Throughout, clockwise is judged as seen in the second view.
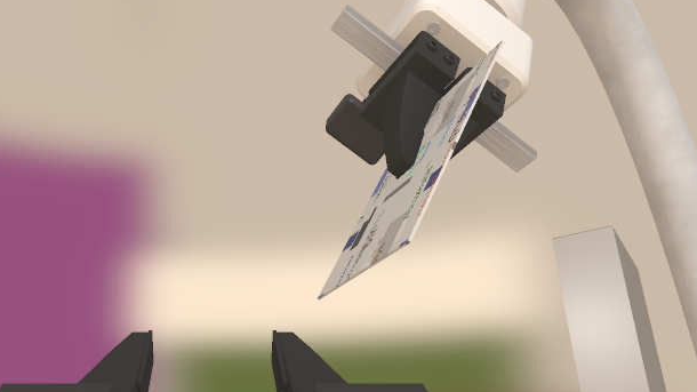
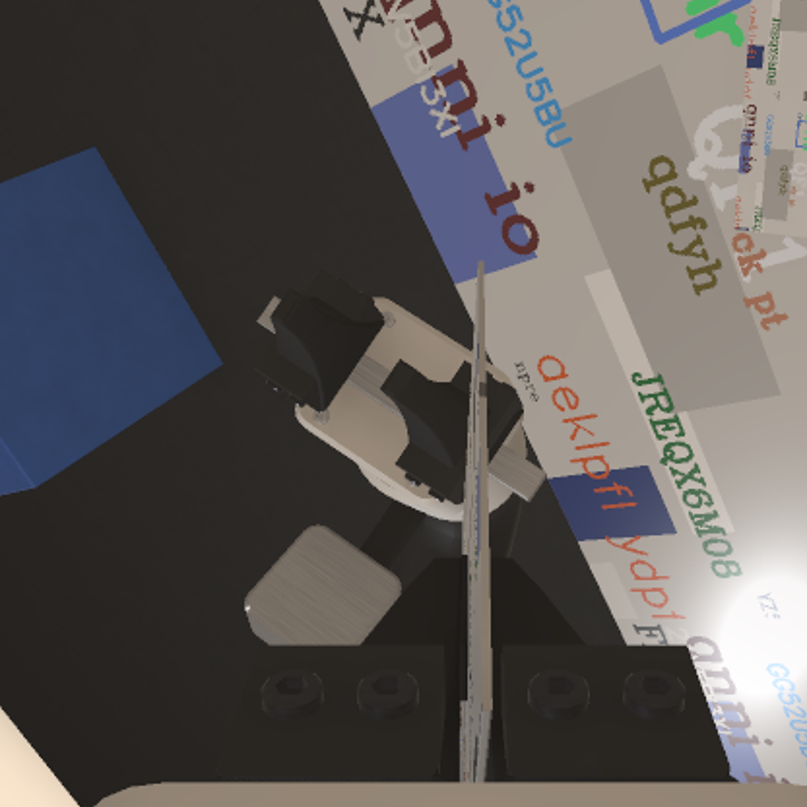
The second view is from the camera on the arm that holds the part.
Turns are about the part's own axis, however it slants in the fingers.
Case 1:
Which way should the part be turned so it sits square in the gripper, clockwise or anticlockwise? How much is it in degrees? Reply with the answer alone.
Anticlockwise, 3°

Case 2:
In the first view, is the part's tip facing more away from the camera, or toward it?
Toward
